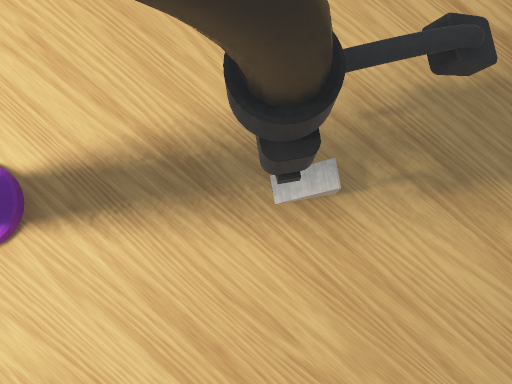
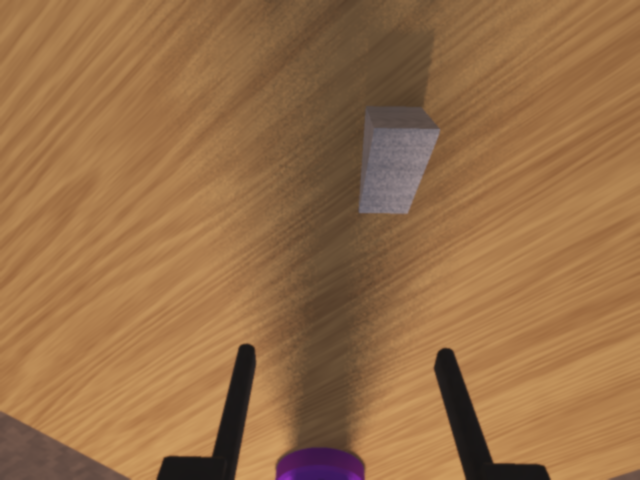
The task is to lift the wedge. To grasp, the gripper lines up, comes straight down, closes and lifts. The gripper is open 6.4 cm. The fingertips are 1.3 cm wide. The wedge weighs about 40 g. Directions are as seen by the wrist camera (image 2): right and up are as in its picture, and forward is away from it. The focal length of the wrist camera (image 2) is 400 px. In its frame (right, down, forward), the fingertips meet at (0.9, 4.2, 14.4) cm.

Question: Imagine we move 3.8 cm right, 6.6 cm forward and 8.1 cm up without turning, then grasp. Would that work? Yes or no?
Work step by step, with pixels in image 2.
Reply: Open fingertips: (348, 164) and (470, 166)
Their height above the table: 2.4 cm
Way in: clear.
The fingers overlap it by 0.8 cm from their tips.
Width at the pads: 2.9 cm
Once gripped, the pads press on it head-on.
Weight: about 40 g
Center of mass: (392, 155), 0.1 cm horizontally from the middle of where it's gripped
The pads can hold that.
Answer: Yes

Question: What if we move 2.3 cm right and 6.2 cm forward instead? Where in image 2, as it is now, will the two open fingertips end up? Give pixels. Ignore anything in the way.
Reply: (320, 319) and (444, 322)

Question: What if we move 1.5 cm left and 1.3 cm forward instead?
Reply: (224, 342) and (387, 346)

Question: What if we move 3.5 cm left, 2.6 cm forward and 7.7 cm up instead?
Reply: (183, 155) and (334, 159)

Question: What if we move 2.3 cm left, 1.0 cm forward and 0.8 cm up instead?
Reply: (199, 324) and (366, 328)

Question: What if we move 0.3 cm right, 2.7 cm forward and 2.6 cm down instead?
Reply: (273, 395) and (422, 399)

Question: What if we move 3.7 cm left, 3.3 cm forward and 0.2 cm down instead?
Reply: (185, 336) and (330, 339)

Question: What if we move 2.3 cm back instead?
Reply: (244, 374) and (455, 379)

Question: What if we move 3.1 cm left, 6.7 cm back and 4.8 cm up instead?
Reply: (39, 200) and (373, 208)
